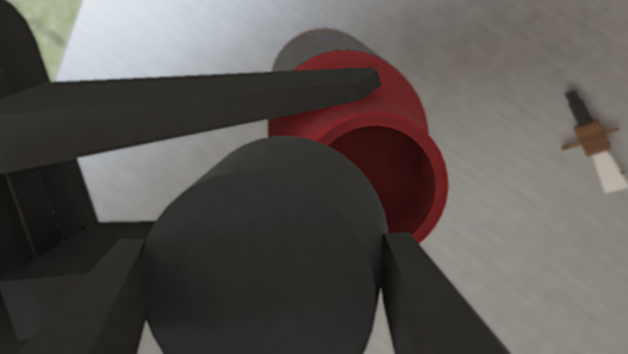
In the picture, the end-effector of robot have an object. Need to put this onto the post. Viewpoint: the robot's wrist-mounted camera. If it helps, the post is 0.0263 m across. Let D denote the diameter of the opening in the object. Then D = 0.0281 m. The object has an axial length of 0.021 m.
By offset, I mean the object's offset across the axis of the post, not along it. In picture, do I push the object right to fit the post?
Yes

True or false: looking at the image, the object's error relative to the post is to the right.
False

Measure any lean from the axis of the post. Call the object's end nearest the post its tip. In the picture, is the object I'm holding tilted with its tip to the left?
No

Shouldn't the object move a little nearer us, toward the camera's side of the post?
Yes
